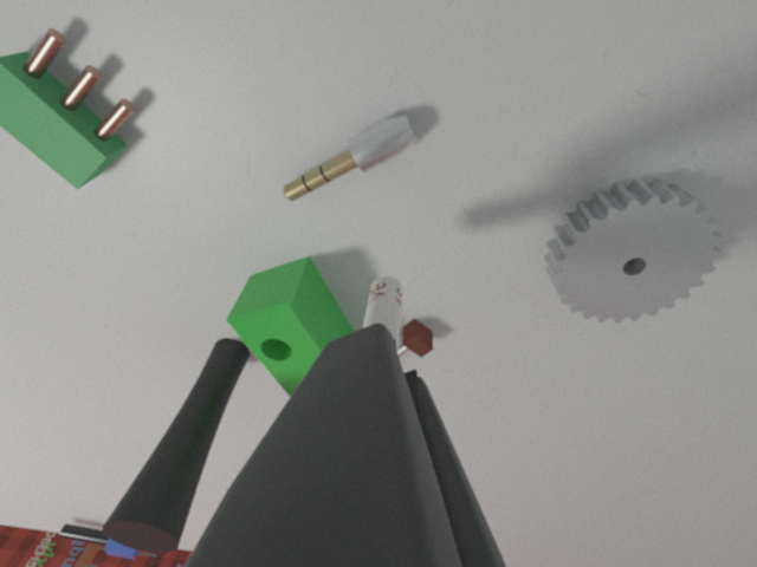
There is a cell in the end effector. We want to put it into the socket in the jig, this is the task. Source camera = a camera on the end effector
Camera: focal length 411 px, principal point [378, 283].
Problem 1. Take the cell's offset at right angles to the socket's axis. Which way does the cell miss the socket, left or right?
right
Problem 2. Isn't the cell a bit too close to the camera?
Yes
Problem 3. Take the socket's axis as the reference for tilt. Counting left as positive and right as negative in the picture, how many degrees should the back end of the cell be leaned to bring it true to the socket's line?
-2°
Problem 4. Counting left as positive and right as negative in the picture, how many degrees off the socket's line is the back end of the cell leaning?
2°
